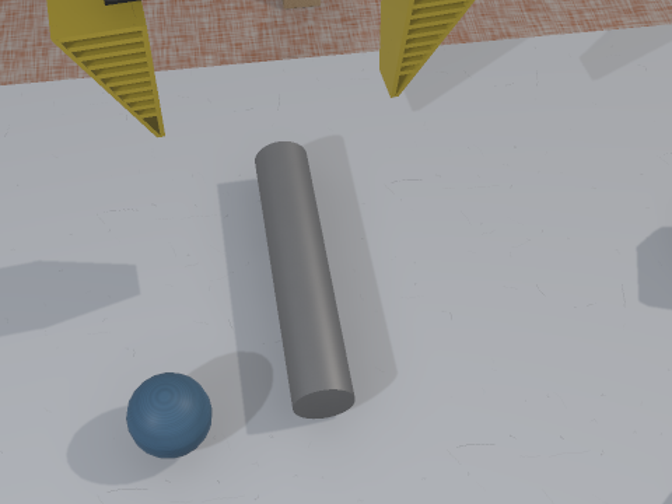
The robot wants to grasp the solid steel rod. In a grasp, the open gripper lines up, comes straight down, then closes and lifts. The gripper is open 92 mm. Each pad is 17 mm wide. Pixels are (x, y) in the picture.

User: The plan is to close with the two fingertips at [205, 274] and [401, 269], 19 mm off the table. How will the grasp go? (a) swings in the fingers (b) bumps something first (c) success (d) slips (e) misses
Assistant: d
